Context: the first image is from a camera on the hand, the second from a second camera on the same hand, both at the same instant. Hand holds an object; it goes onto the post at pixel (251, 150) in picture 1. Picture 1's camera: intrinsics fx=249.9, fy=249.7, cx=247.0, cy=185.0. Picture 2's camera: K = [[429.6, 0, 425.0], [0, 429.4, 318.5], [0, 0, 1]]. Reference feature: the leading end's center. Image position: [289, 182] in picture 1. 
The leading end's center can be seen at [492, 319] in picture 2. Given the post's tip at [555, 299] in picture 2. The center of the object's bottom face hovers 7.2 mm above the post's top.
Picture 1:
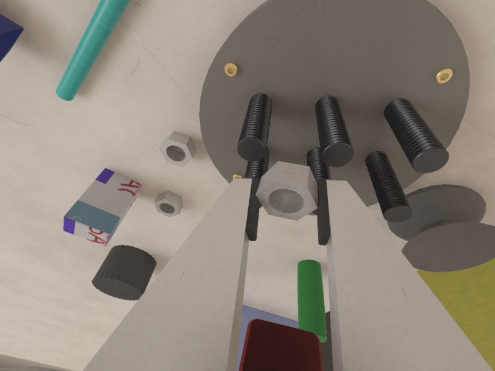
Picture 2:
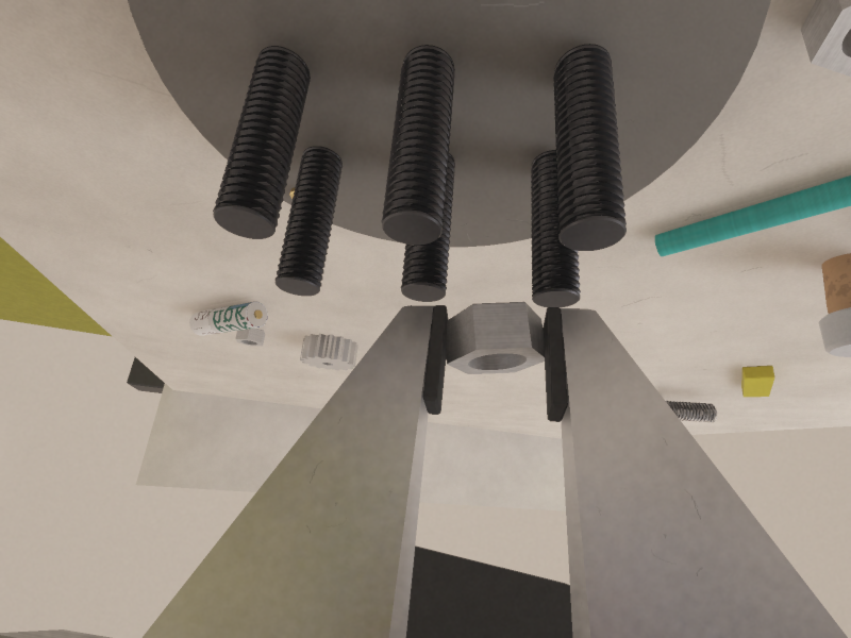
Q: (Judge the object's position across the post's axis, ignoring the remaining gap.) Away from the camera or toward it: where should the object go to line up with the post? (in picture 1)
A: Toward it

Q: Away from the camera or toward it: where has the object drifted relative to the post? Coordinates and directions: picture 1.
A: Away from it

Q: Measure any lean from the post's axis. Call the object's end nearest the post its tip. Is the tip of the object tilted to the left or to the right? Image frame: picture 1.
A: The tip is tilted to the right.

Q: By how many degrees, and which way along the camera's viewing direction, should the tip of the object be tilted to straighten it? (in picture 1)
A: 2° away from the camera

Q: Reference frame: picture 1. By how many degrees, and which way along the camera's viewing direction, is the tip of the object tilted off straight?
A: 2° toward the camera

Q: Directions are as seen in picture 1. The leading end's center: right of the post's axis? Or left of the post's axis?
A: Right

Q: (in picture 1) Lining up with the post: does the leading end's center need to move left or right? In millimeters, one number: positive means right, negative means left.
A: -13.5
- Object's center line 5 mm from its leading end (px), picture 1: [287, 193]
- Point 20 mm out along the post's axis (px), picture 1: [242, 193]
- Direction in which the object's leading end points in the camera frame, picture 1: [0.25, -0.69, 0.68]
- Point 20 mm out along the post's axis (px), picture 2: [558, 396]
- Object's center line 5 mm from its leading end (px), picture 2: [495, 344]
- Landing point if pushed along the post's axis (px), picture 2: [493, 284]
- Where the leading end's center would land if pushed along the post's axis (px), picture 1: [290, 167]

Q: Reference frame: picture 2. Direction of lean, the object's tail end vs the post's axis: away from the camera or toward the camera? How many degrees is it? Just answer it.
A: Toward, 1°
